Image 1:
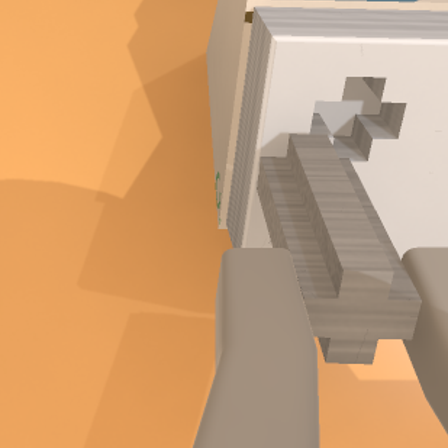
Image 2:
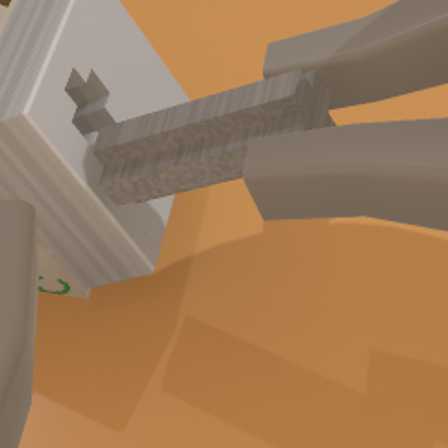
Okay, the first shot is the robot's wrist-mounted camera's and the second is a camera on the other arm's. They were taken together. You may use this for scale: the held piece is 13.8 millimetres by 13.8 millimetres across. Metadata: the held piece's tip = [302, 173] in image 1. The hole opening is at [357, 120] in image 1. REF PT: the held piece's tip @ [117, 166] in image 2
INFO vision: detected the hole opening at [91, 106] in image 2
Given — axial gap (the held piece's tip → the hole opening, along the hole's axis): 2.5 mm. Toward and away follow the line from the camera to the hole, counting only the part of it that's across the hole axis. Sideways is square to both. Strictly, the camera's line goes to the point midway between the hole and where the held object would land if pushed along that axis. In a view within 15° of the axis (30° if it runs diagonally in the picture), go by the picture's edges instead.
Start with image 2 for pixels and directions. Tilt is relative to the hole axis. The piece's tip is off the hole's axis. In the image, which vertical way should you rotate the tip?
Down

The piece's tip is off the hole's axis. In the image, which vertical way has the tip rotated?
Up

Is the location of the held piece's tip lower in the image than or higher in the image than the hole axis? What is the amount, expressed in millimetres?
11.3 mm lower

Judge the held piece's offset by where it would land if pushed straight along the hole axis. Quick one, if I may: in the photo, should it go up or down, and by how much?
Up, 11.3 mm

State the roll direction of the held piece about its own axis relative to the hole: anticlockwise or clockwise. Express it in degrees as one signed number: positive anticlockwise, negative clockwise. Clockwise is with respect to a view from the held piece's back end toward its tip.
1.4

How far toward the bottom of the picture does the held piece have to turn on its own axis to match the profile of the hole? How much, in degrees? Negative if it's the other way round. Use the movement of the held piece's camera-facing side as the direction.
-1.4

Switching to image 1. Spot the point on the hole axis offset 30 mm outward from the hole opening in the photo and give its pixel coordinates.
[423, 215]

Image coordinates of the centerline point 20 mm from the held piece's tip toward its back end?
[327, 238]

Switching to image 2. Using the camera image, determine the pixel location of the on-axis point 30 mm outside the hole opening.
[239, 55]

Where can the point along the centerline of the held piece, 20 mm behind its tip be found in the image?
[215, 140]

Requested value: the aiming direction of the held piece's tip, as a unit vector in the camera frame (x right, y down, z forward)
[-0.80, 0.20, 0.57]

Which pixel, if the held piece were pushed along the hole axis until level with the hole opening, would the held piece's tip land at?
[106, 169]

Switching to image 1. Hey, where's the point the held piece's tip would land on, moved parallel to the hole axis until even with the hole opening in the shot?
[298, 166]
